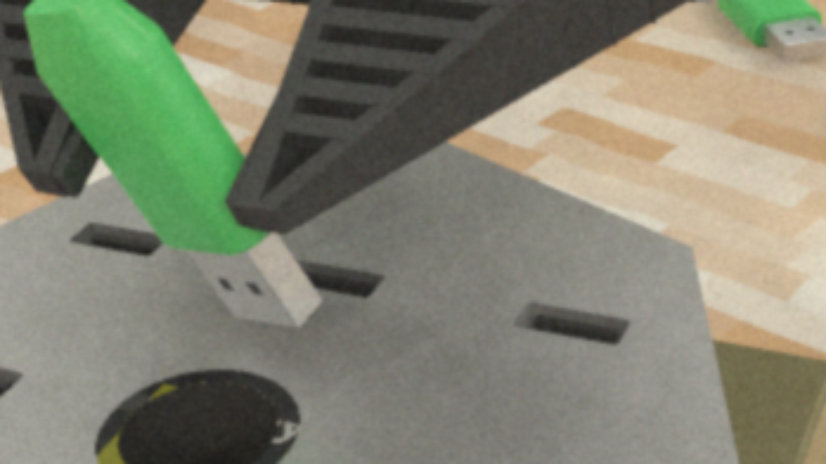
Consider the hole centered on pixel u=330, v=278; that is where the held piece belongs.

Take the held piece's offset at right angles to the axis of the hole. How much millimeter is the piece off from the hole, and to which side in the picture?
6.7 mm to the left

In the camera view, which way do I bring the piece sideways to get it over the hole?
To the right

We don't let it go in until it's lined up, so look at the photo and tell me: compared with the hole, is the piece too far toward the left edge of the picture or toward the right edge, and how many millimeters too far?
Toward the left edge, 6.7 mm

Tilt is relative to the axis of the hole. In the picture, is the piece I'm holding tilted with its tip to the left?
No

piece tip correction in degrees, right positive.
-21.9

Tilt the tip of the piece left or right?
Left

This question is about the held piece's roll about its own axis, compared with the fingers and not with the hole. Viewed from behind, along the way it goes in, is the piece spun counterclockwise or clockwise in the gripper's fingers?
clockwise

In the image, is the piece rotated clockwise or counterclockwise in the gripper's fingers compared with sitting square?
clockwise

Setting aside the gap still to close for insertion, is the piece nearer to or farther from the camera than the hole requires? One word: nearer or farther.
nearer

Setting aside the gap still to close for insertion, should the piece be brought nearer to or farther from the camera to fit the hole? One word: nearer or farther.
farther

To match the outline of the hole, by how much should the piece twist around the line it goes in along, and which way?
Anticlockwise, 15.6°.

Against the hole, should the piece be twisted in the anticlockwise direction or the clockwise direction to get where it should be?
anticlockwise

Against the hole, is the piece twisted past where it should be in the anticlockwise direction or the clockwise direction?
clockwise
